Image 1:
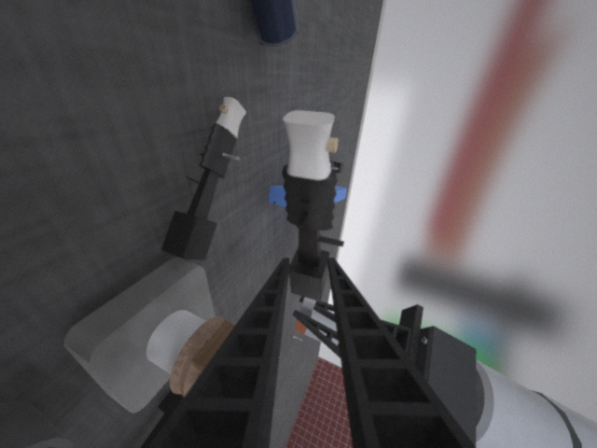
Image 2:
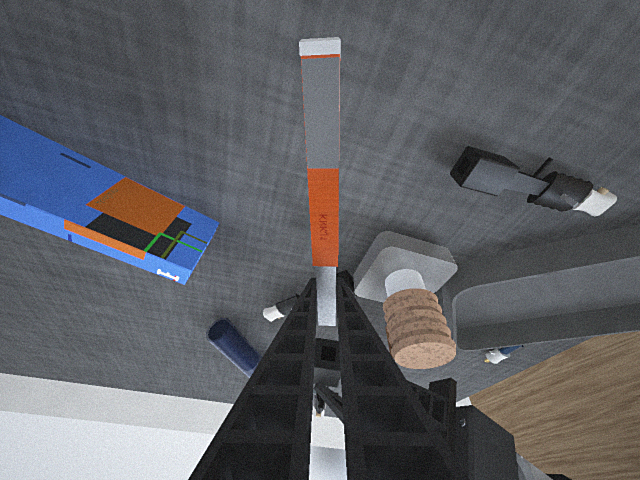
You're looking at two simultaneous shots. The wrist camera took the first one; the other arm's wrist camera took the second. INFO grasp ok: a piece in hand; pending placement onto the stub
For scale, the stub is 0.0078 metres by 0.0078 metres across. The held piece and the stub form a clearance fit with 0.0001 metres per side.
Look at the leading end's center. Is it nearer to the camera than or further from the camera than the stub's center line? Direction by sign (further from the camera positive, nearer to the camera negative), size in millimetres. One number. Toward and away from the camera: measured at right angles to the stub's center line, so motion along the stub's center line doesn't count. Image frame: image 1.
0.1
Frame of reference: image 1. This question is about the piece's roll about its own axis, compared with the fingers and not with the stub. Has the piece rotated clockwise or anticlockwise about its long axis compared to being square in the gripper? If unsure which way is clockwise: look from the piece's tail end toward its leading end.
clockwise
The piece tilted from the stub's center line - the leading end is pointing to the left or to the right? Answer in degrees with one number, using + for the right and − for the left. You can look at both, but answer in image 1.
8
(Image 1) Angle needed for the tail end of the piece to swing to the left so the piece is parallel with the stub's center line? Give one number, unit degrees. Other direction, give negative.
-8
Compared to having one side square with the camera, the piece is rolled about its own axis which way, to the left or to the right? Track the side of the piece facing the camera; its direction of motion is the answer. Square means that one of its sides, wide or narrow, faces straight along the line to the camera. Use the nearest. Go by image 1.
left
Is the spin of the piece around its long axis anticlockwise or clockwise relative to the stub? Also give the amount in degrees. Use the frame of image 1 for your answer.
anticlockwise, 3°
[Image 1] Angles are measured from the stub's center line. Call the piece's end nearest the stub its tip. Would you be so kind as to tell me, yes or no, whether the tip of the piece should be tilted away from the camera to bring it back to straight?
Yes
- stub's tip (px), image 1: (309, 302)
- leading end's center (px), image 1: (309, 284)
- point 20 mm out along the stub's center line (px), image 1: (312, 292)
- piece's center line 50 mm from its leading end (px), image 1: (309, 219)
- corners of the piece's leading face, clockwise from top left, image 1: (300, 268), (328, 275), (320, 302), (290, 293)
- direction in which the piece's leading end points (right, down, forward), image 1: [0.04, 0.69, 0.72]
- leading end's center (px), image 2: (328, 353)
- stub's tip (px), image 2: (327, 319)
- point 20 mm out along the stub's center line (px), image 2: (327, 345)
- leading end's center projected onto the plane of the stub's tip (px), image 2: (327, 314)
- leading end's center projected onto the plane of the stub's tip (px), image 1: (305, 301)
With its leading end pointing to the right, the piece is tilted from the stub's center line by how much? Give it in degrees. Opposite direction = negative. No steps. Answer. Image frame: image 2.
5
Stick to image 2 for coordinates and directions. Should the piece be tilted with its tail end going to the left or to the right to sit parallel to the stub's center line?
right
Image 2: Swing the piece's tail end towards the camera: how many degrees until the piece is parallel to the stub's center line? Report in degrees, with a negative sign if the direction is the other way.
9
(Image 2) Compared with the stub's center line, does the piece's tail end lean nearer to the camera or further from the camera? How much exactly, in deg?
further, 9°
